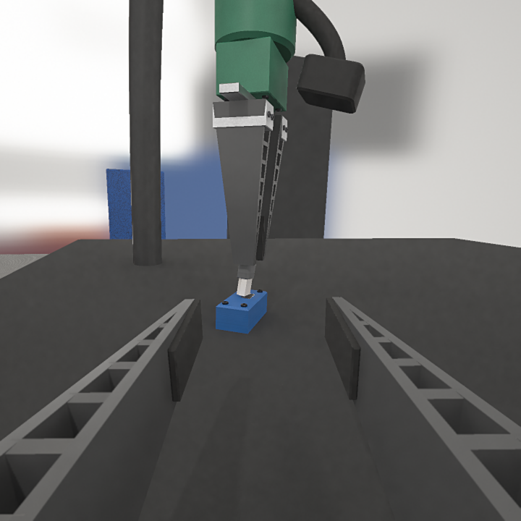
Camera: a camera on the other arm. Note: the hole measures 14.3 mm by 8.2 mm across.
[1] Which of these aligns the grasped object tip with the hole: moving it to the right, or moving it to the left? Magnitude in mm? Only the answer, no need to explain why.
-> 4 mm right

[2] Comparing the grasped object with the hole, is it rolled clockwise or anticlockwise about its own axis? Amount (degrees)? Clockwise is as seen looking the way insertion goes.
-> Hard to tell from this view: probably between 27.0° clockwise and 2.0° anticlockwise. A closer look or another angle would help.

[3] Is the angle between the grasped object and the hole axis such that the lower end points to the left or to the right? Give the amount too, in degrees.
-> 7.2° left

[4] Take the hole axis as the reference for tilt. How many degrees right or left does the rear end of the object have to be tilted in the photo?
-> 7.2° left.

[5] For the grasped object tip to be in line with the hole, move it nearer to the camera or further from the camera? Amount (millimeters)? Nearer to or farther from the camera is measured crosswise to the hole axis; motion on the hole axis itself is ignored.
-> Can't tell exactly from this view: somewhere between 7 mm nearer and 6 mm further. A closer look or another angle would help.

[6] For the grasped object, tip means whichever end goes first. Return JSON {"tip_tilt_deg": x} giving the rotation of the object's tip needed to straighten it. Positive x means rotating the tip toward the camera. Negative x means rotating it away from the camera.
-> {"tip_tilt_deg": -5.7}

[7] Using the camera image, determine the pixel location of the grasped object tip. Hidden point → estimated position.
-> (242, 294)

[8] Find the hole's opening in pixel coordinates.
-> (247, 295)

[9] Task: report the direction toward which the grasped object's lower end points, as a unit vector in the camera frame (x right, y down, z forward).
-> [-0.15, 0.99, 0.08]

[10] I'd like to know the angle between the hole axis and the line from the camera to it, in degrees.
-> 73.1

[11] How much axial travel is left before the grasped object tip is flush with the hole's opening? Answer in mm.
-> 1 mm

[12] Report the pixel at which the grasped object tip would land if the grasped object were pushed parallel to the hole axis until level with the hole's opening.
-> (242, 296)

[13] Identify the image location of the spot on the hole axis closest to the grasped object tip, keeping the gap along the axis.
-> (247, 294)
